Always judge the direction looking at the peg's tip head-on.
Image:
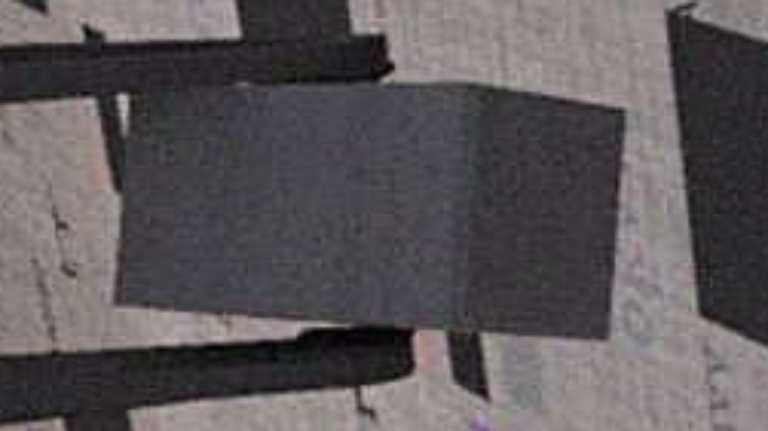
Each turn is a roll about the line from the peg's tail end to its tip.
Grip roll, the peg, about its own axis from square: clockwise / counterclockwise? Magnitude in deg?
Clockwise, 13.5°
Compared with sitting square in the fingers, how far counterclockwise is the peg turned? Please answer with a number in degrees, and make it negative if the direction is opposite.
-13.5
